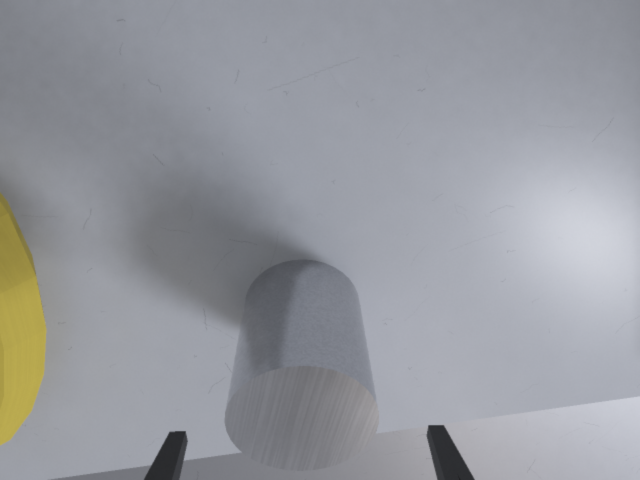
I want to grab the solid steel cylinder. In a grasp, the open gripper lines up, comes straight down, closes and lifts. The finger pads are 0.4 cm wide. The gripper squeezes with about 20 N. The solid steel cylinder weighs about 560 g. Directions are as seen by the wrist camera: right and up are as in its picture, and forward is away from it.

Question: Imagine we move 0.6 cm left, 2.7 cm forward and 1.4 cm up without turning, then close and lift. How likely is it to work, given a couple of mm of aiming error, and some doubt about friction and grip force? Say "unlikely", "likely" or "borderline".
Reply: likely

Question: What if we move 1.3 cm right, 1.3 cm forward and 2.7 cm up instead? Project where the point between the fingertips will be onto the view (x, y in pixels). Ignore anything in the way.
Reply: (351, 325)

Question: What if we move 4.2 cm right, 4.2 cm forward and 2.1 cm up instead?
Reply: (428, 326)

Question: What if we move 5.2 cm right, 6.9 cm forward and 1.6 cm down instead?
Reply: (436, 404)

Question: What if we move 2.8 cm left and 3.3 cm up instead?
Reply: (206, 311)

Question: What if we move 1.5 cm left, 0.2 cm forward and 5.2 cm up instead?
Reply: (255, 241)
